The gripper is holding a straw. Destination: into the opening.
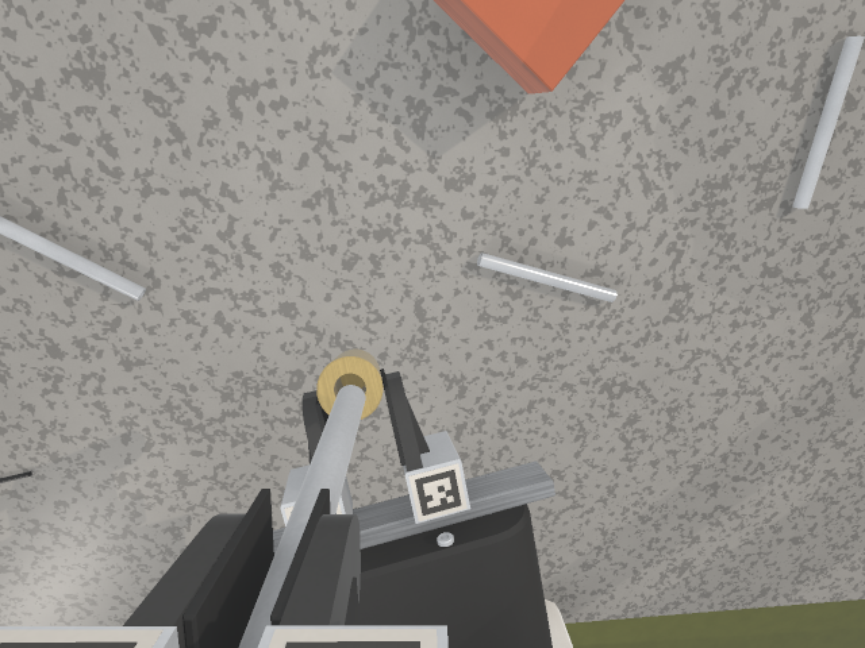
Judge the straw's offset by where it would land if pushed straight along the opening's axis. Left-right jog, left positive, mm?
0.7 mm

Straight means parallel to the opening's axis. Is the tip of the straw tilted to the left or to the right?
The tip is tilted to the right.

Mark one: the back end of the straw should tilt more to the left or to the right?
right

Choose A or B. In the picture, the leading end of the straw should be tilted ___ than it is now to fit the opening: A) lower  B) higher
A

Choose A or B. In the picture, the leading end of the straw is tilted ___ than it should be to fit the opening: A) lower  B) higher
B

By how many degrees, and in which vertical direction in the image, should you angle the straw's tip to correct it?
17.7° down

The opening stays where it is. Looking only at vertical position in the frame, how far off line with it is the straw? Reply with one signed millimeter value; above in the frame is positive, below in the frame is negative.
-1.3 mm
